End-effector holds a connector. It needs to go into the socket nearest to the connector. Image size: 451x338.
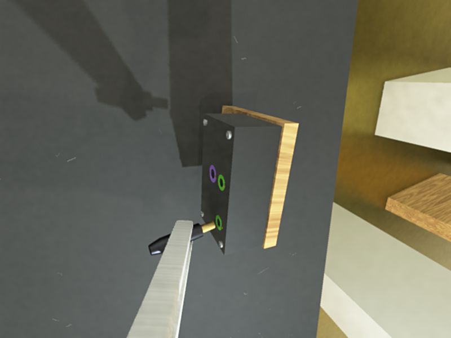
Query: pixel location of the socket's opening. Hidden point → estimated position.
x=218, y=222
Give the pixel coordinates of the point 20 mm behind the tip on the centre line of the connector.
x=187, y=234
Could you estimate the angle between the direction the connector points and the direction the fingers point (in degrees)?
55
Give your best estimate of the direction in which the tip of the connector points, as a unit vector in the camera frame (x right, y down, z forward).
[0.82, -0.22, 0.52]
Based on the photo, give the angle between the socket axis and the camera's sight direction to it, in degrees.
70
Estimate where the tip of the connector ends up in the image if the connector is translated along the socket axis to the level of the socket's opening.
x=219, y=223
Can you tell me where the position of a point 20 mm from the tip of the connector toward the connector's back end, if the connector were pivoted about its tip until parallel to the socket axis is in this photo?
x=185, y=229
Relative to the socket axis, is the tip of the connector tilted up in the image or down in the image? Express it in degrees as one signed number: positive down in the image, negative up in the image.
-10
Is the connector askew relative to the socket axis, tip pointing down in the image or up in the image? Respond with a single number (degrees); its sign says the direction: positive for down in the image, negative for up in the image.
-10
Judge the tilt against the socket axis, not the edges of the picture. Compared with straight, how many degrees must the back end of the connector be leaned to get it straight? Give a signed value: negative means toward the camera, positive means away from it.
+6°
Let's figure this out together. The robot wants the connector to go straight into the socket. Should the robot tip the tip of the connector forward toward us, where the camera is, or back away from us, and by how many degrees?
Forward toward us, 6 degrees.
